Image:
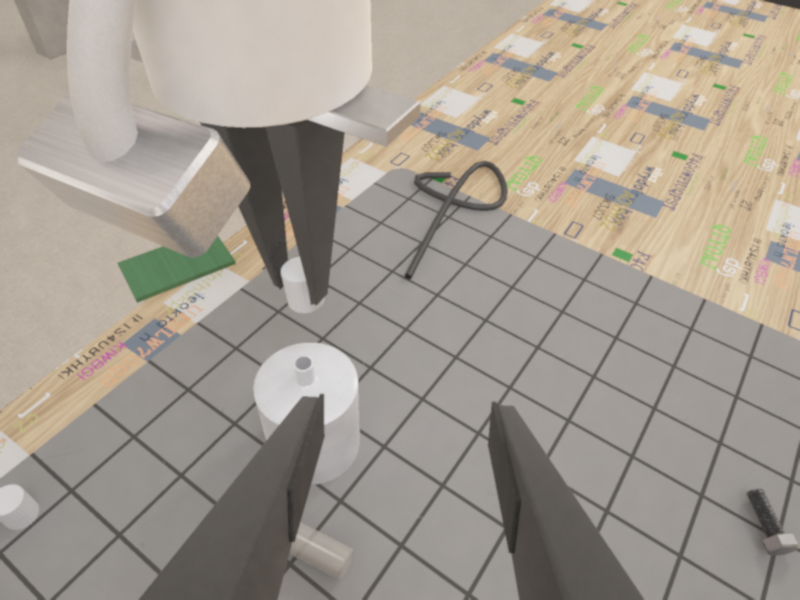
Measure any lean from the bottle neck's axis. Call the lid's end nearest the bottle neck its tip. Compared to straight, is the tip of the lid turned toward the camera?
Yes
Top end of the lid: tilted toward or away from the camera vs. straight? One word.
away
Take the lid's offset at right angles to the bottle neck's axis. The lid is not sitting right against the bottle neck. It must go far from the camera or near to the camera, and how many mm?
Near to the camera, by 6.0 mm.
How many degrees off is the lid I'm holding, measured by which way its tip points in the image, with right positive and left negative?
3°
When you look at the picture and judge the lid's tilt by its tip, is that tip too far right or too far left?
The tip is too far right.
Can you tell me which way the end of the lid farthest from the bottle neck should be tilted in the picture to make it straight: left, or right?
Right
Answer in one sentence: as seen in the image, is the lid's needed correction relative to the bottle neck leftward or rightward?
Its needed correction is leftward.
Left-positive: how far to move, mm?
5.7 mm
